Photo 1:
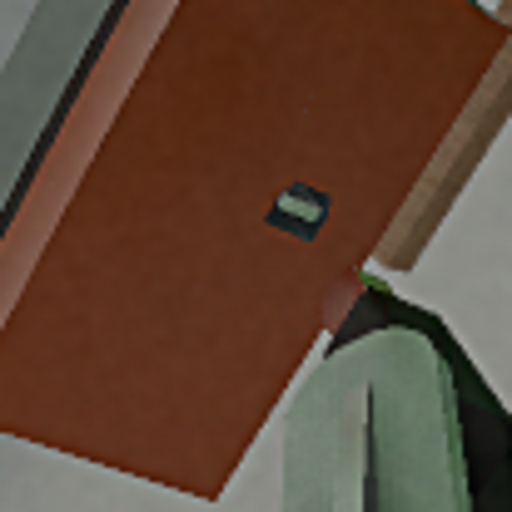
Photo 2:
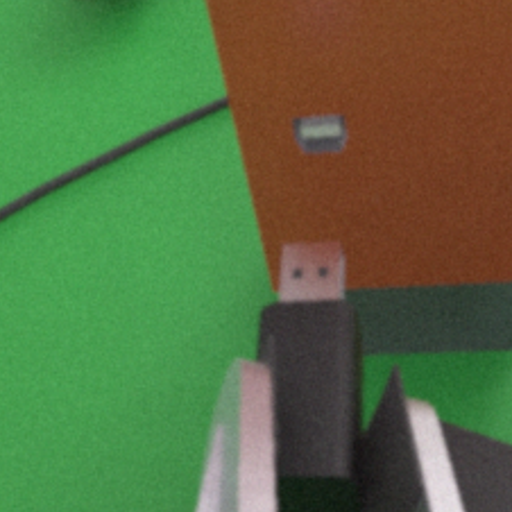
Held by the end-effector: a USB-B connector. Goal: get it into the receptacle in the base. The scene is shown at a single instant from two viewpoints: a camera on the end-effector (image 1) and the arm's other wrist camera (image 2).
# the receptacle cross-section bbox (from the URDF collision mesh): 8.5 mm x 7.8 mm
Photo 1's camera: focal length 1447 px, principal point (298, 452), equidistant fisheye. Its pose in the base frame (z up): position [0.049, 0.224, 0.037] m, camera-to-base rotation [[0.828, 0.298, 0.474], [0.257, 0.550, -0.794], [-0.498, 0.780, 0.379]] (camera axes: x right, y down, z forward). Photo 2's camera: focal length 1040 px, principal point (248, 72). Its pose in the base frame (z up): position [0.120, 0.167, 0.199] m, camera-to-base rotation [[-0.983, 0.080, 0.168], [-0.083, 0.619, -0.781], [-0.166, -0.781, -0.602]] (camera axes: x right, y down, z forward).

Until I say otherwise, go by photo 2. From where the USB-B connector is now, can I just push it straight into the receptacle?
Yes. It's lined up and straight, so push it straight in.
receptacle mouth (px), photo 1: (300, 210)
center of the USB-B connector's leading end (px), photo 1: (353, 295)
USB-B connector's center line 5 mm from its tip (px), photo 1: (365, 313)
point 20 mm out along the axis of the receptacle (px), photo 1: (339, 271)
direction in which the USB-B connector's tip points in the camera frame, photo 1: [-0.26, -0.55, 0.79]
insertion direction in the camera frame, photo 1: [-0.26, -0.55, 0.79]
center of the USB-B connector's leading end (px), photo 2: (315, 259)
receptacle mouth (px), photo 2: (320, 134)
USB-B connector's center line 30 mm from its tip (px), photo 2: (306, 449)
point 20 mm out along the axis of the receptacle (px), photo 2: (316, 225)
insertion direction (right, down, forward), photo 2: [0.08, -0.62, 0.78]
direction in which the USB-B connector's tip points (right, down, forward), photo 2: [0.08, -0.62, 0.78]
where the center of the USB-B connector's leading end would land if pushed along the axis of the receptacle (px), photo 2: (320, 134)
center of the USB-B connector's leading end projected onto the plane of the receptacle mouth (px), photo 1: (300, 211)
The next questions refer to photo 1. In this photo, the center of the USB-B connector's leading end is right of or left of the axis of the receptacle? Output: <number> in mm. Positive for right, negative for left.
-0.1
